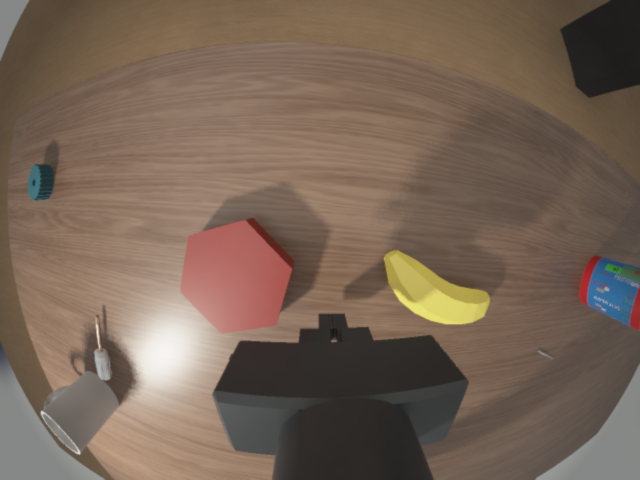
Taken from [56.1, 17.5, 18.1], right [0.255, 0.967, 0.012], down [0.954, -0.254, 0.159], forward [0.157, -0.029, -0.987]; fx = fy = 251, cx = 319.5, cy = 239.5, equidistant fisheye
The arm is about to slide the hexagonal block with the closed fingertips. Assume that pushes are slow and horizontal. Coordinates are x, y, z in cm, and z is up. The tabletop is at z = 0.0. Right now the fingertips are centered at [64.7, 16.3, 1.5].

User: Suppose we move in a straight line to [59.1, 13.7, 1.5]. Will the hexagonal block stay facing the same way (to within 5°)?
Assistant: No.

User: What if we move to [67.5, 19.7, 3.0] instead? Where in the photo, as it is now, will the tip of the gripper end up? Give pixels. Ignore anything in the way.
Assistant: [387, 348]
